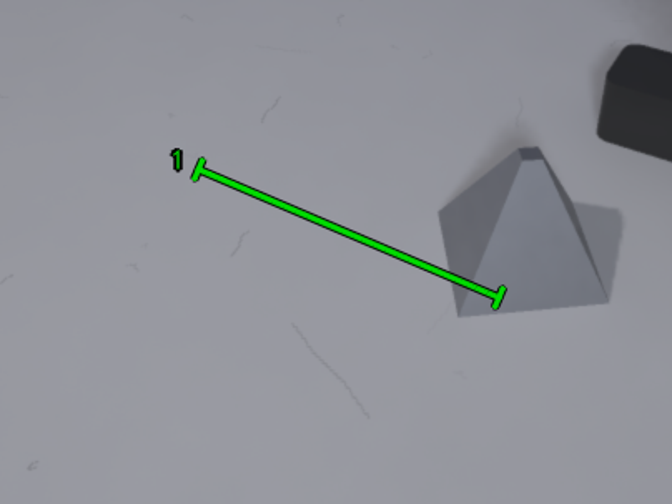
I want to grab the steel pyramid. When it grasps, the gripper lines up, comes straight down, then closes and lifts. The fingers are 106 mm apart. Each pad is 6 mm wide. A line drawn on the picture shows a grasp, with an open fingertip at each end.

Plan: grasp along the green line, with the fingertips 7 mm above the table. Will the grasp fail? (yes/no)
yes
